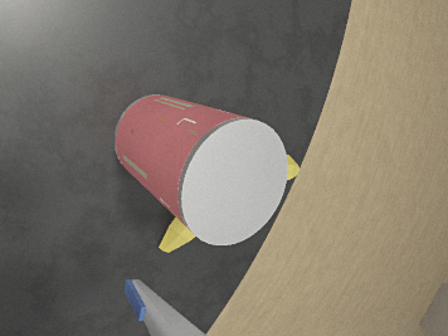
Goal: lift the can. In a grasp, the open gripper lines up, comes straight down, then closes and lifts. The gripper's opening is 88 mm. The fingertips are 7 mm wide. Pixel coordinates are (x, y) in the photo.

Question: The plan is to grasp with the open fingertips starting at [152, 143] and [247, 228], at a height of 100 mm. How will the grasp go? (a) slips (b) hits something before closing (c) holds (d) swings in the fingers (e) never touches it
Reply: c
